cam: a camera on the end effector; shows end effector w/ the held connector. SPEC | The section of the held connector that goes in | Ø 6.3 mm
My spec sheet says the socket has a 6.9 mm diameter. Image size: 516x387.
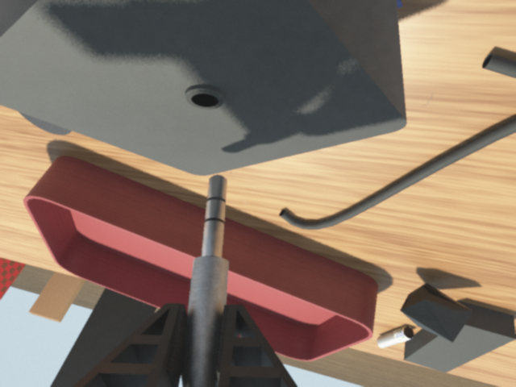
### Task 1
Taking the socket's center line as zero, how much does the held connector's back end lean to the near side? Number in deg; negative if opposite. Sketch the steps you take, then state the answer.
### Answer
If it were straight, the held connector would be seen about 73° from end-on
It's seen about 60° from end-on
Its back end leans 73 - 60 = 13° to the near side, so its tip points to the far side
Answer: 13
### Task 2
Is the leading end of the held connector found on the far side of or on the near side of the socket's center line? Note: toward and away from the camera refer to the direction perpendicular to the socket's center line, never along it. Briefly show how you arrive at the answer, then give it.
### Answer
Tip at (218, 177), socket at (204, 100)
Gap along the axis ≈ 8.3 mm
Pushed straight in, it lands at (219, 155)
Its miss has a component of 52.2 px to the far side
Scale that way ≈ 1.37 px/mm
Offset = 52.2 / 1.37 = 38.1 mm
Answer: far side
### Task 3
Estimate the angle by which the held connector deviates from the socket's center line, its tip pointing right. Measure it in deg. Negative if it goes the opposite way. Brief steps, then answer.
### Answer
Tip at (218, 177)
50 mm back along its center line: (205, 330)
If it were straight, that would be at (209, 331)
The difference has a component of 4.5 px left
At about 3.39 px/mm, that's 4.5 / 3.39 = 1.3 mm
Its back end leans asin(1.3 / 50) = 1° that way, so its tip points right
Answer: 1
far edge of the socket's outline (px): (204, 106)
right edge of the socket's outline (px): (218, 101)
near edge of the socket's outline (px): (205, 93)
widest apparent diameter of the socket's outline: 27 px
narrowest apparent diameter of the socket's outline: 13 px
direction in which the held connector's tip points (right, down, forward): [0.02, -0.88, 0.47]
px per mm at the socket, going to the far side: 2.0
